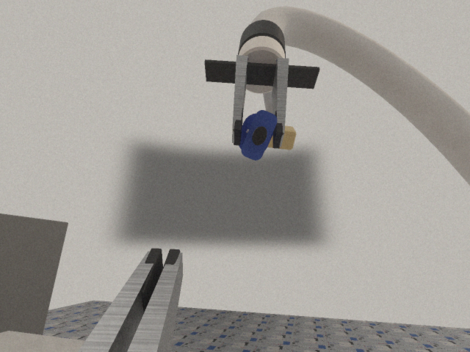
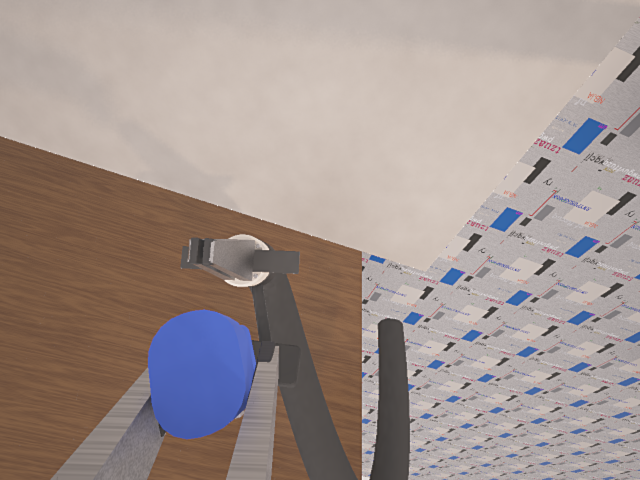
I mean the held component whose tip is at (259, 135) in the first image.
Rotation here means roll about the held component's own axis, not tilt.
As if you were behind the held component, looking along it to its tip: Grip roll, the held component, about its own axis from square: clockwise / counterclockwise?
Counterclockwise
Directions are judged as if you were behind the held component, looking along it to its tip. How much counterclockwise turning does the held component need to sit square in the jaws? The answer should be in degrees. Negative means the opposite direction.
-18
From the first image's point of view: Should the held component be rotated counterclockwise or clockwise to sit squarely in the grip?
Counterclockwise
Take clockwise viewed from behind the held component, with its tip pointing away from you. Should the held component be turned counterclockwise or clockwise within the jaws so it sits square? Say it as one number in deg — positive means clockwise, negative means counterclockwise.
+18
